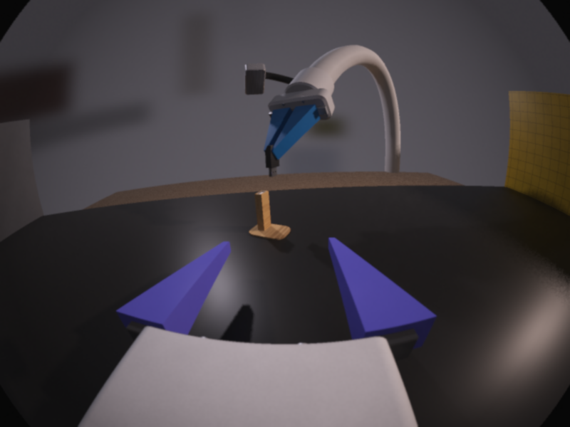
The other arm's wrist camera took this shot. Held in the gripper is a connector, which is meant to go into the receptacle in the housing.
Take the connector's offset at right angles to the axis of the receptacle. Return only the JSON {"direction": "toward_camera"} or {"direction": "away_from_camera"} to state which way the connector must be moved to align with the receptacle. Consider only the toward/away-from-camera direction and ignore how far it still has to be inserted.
{"direction": "toward_camera"}
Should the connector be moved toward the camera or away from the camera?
toward the camera
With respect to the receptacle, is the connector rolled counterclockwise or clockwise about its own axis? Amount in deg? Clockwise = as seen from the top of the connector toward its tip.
Hard to tell from this view: probably between 21° clockwise and 30° counterclockwise. A closer look or another angle would help.
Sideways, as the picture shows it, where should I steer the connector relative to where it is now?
Further left
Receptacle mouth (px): (261, 192)
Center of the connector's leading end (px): (273, 175)
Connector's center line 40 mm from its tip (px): (271, 145)
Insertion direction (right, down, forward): [0.04, 0.93, 0.36]
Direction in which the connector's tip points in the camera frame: [0.02, 0.93, 0.38]
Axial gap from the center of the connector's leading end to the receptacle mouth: 16 mm
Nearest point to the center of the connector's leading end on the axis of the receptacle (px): (260, 179)
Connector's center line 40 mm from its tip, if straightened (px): (271, 145)
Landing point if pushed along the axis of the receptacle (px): (273, 187)
